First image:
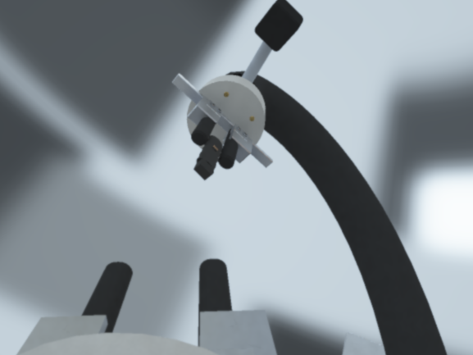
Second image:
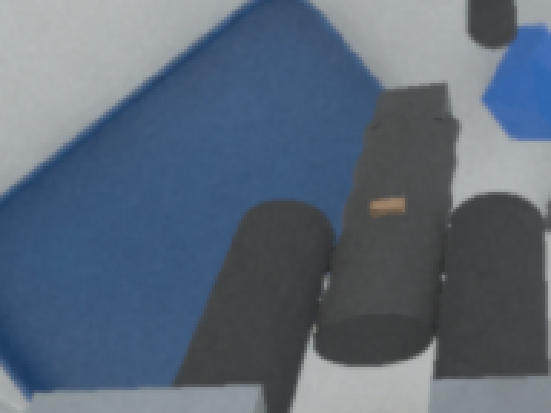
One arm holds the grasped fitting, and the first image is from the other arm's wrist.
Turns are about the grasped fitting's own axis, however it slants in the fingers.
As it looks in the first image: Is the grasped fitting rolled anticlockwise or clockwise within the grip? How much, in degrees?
clockwise, 6 degrees

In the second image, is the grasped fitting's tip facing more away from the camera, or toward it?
away

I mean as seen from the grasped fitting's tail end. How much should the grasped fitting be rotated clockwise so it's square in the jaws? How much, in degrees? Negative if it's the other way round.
+6

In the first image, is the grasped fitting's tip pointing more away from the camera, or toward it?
toward
